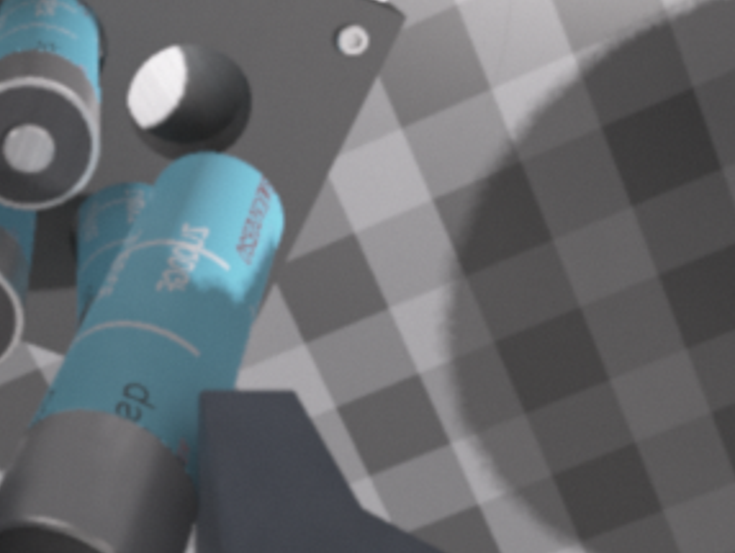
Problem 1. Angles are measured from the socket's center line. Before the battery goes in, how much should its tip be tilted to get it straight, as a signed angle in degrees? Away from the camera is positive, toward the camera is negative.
+3°
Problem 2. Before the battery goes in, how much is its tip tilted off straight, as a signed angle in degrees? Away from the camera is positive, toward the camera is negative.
-3°
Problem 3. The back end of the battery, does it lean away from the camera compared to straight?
Yes
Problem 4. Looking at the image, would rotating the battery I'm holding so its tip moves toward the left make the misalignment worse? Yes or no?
No
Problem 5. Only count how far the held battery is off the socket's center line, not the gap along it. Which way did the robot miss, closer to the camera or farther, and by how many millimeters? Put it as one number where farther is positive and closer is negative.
+1 mm
